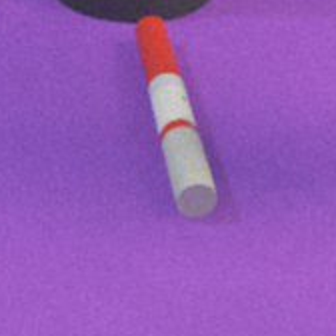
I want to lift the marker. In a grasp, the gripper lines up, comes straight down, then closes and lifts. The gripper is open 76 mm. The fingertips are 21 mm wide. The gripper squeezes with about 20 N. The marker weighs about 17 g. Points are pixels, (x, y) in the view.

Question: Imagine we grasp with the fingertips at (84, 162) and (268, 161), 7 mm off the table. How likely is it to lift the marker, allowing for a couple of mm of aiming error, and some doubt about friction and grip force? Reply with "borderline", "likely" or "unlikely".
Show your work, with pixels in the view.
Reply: Way in: clear.
The fingers overlap it by 10 mm from their tips.
Width at the pads: 16 mm
Once gripped, the pads press on it head-on.
Weight: about 17 g
Center of mass: (170, 105), 41 mm horizontally from the middle of where it's gripped
The pads can hold that.
Answer: likely
